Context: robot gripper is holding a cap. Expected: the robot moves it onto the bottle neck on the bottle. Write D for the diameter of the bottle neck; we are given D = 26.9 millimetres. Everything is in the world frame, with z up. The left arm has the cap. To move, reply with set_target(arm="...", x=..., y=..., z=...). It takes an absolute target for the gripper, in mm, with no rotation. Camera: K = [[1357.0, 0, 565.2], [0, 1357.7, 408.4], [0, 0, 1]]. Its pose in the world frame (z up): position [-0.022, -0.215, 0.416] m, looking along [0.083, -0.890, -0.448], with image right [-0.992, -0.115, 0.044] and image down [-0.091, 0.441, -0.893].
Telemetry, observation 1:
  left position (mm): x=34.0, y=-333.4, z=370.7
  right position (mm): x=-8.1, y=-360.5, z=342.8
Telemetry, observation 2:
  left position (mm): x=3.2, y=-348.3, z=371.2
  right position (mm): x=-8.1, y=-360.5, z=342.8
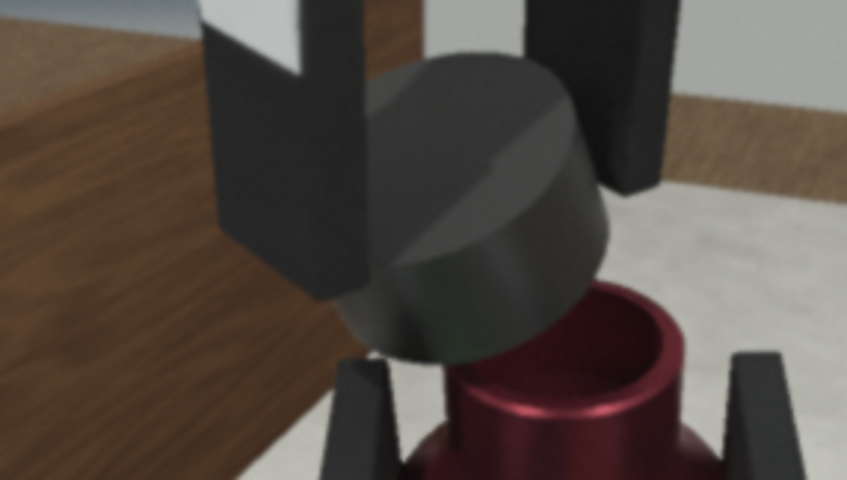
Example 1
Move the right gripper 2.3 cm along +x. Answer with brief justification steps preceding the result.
Now at x=-8.1, y=-360.5, z=342.8
Move by x=23.0, y=0.0, z=0.0
x: -8.1 + 23.0 = 14.9
y: -360.5 + 0.0 = -360.5
z: 342.8 + 0.0 = 342.8
So: set_target(arm="right", x=14.9, y=-360.5, z=342.8)

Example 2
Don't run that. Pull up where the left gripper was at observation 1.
x=34.0, y=-333.4, z=370.7

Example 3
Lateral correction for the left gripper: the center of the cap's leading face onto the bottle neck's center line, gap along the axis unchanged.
set_target(arm="left", x=-7.2, y=-345.2, z=370.8)
